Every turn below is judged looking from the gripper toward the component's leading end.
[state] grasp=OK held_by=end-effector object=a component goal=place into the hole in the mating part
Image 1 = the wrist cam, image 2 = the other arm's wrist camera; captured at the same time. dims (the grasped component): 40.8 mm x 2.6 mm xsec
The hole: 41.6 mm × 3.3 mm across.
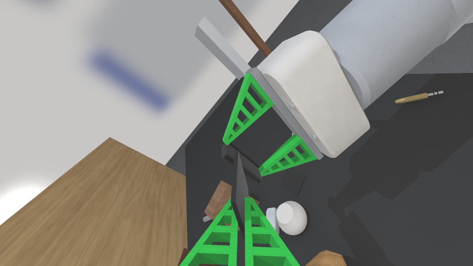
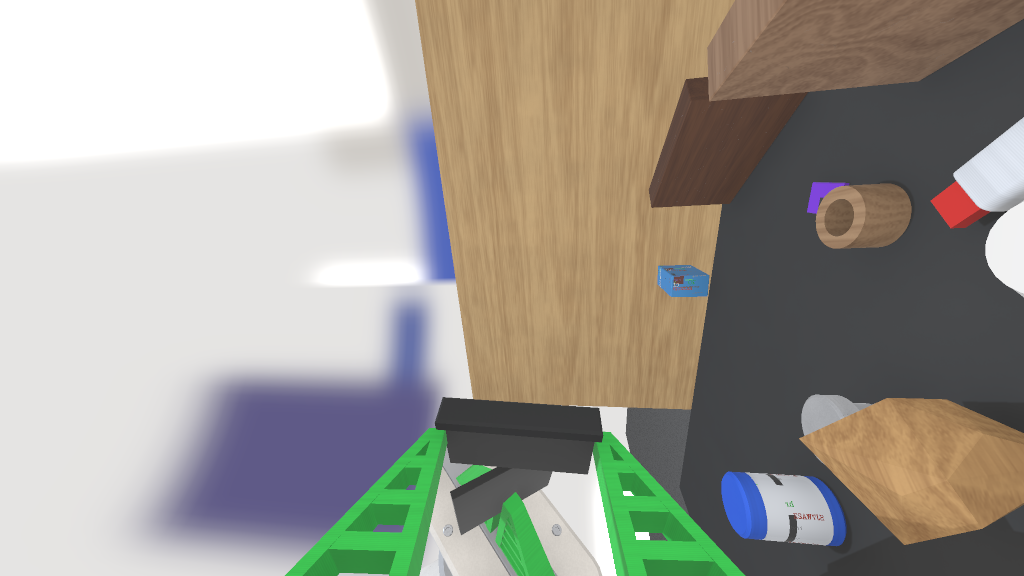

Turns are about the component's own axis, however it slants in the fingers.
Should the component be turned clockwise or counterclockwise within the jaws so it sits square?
Clockwise
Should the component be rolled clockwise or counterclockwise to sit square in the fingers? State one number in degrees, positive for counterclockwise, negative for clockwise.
-12.1
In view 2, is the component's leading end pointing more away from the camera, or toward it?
Toward
